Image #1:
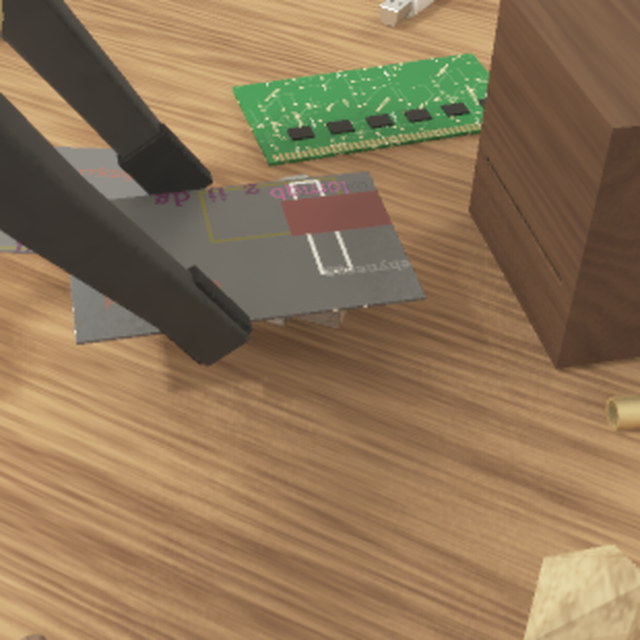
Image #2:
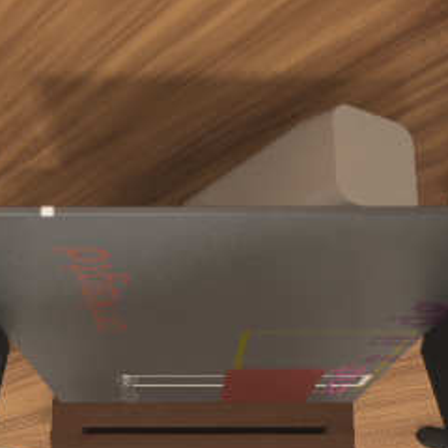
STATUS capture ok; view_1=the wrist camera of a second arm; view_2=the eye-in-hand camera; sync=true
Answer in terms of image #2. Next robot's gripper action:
It's lined up and straight, so slide it straight in.
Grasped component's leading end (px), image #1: (395, 230)
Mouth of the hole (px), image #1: (520, 215)
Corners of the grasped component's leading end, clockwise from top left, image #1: (370, 173), (424, 293), (424, 296), (369, 176)
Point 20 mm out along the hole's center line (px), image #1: (450, 224)
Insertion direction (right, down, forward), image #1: [0.98, -0.11, 0.17]
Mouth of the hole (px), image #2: (204, 429)
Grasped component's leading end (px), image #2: (206, 400)
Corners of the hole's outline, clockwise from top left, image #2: (87, 426), (321, 425), (321, 432), (86, 432)
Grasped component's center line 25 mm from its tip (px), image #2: (210, 370)
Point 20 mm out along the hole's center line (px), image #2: (205, 413)
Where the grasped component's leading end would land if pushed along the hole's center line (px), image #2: (203, 429)
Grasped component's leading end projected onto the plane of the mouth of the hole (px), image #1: (521, 215)
